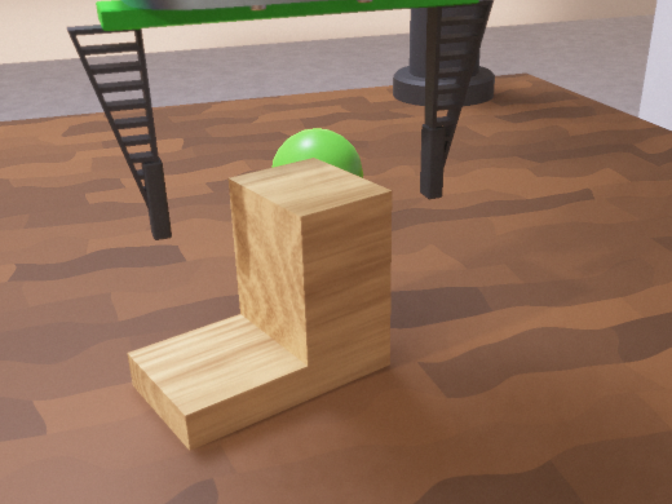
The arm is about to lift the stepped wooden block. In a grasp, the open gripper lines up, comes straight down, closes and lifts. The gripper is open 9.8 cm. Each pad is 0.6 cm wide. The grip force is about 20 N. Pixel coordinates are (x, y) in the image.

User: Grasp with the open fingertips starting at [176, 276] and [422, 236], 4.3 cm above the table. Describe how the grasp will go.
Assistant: It's held firmly, and lifts cleanly.
